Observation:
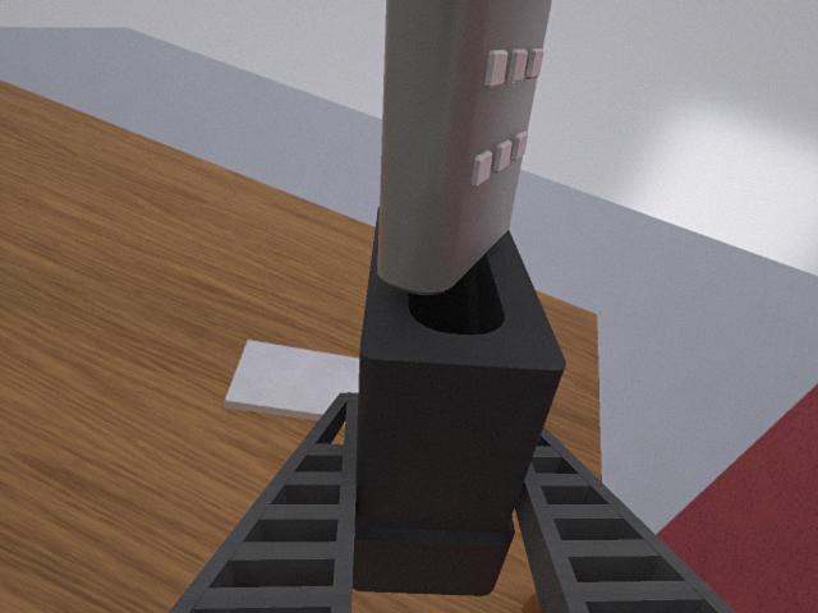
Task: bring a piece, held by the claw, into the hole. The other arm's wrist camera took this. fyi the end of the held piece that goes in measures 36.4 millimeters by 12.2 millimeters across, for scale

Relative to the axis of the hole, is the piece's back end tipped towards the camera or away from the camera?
away

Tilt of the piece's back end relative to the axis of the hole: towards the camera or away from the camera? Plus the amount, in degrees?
away, 2.6 degrees

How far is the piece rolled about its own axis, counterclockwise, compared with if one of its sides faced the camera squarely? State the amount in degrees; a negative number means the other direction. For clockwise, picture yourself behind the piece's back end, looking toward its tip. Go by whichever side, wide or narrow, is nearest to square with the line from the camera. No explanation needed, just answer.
-20.5

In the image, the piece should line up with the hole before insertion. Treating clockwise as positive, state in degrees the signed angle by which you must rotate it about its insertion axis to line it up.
-28.1°

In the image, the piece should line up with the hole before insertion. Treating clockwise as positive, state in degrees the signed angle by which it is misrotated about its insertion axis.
+28.1°

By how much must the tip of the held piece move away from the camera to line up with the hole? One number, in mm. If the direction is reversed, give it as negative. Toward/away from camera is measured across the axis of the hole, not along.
-2.1

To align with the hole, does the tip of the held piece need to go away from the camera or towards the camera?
towards

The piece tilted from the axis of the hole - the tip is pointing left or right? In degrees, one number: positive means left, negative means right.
-1.5
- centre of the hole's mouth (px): (449, 266)
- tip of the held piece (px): (450, 250)
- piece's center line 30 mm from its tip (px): (474, 53)
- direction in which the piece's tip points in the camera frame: [-0.06, 0.85, 0.53]
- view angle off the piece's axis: 66.2 degrees
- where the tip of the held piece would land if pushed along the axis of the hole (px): (449, 260)
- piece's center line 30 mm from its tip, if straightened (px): (479, 54)
